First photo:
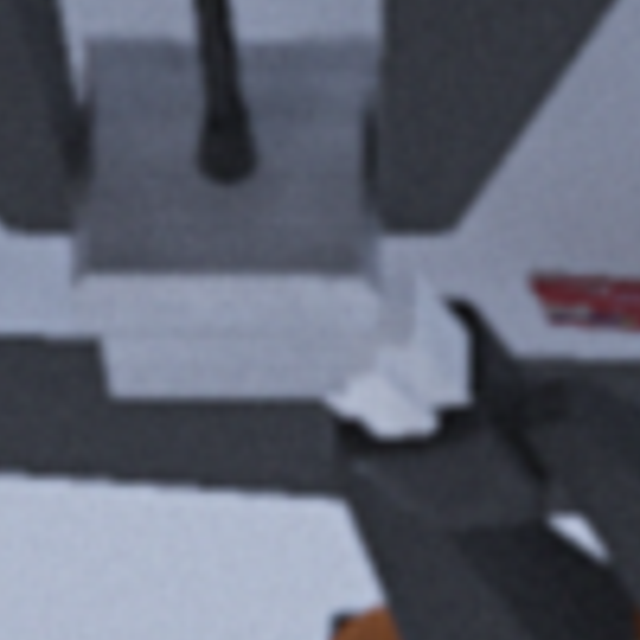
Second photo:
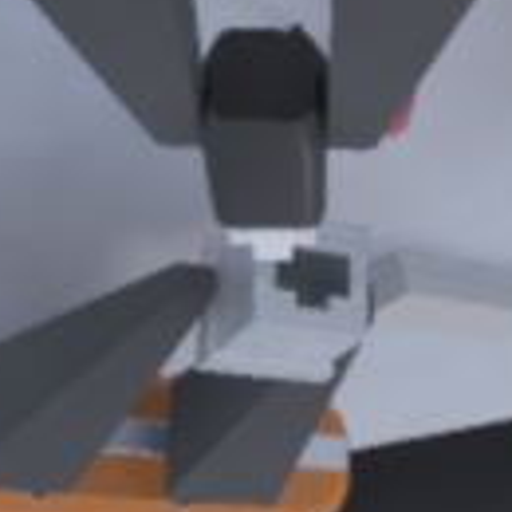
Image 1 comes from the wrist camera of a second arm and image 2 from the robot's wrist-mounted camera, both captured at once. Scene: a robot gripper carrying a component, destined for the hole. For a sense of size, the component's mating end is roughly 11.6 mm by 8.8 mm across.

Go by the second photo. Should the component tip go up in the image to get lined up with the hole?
no
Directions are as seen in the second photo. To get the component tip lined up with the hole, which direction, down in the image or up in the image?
down
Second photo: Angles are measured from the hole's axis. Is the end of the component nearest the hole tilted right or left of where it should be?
right
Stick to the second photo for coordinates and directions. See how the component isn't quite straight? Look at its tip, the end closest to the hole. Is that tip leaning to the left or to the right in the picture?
Right
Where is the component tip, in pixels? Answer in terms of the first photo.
[351, 318]
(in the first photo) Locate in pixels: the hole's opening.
[231, 294]
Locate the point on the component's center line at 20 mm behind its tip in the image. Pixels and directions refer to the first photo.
[423, 393]
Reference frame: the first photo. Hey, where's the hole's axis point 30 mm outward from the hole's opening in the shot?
[236, 425]
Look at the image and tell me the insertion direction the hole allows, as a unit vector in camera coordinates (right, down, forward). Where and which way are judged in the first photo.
[0.03, -0.44, -0.90]
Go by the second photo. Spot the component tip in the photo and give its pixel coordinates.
[274, 222]
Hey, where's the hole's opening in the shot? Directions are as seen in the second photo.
[312, 272]
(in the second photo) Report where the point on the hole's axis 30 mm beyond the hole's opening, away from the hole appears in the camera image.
[396, 203]
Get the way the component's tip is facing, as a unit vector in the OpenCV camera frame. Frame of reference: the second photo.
[-0.03, 0.41, 0.91]
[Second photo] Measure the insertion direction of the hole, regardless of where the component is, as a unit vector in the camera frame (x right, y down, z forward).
[-0.39, 0.36, 0.85]
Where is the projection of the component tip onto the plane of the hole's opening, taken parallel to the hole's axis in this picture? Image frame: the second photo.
[249, 246]
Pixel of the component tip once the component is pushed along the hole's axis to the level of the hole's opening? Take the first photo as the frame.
[356, 266]
